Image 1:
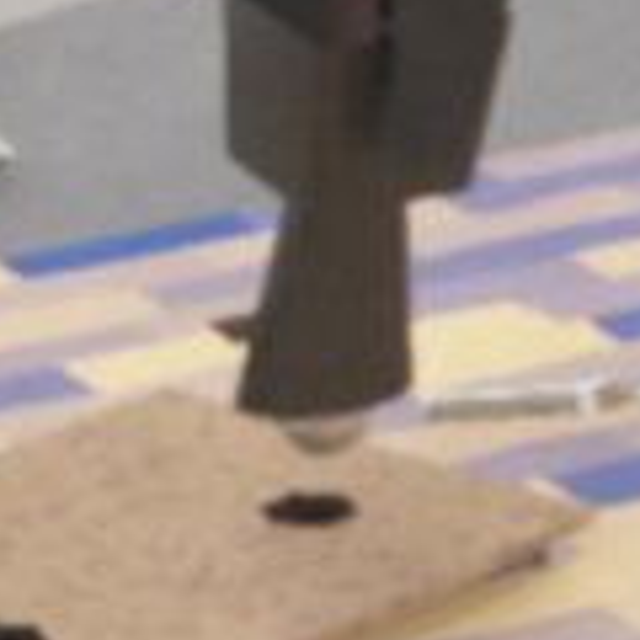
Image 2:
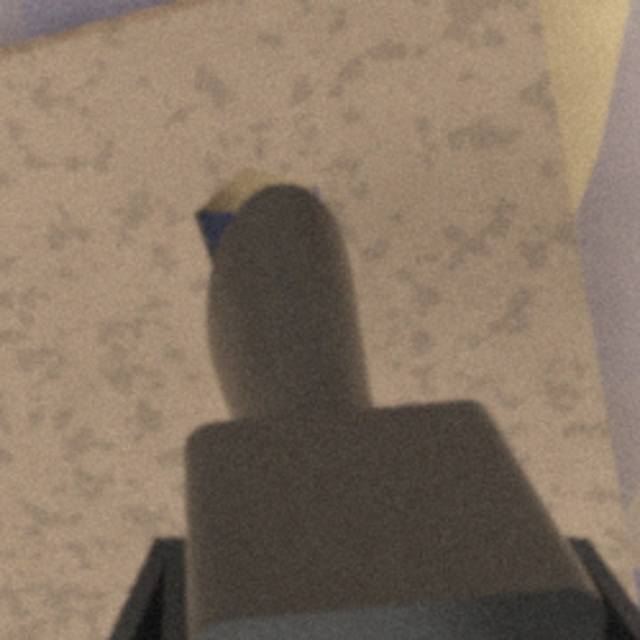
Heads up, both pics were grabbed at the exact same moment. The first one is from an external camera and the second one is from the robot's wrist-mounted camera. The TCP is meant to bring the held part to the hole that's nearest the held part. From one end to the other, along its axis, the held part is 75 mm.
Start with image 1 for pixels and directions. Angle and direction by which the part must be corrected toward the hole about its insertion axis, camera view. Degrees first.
15° counterclockwise
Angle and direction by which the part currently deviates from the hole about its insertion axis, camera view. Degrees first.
15° clockwise
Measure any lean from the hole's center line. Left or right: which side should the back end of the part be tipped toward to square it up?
Left
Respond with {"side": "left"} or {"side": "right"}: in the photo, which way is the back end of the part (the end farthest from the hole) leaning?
{"side": "right"}
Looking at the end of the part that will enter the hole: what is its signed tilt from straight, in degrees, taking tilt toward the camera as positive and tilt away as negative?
-7°
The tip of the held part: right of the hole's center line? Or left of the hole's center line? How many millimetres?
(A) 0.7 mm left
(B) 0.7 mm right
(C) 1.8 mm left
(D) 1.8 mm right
D
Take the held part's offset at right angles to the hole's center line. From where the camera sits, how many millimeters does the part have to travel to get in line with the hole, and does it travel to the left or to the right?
1.8 mm, to the left
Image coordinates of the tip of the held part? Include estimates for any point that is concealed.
(318, 445)
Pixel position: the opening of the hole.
(308, 509)
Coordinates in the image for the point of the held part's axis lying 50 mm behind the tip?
(350, 154)
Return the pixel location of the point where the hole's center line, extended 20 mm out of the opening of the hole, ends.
(306, 393)
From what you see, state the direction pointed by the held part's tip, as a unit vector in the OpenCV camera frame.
[-0.03, 0.80, 0.60]
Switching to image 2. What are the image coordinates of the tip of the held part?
(269, 271)
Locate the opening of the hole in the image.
(265, 230)
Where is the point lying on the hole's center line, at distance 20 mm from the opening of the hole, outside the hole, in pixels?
(260, 328)
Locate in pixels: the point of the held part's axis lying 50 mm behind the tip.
(340, 556)
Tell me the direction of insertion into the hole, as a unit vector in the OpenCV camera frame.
[0.04, -0.71, 0.70]
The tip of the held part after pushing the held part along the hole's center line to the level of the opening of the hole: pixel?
(271, 219)
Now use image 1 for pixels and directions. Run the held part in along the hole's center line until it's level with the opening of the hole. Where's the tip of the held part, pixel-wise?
(319, 509)
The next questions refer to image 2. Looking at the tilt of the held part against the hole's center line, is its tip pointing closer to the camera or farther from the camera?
Farther
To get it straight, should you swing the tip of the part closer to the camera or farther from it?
closer
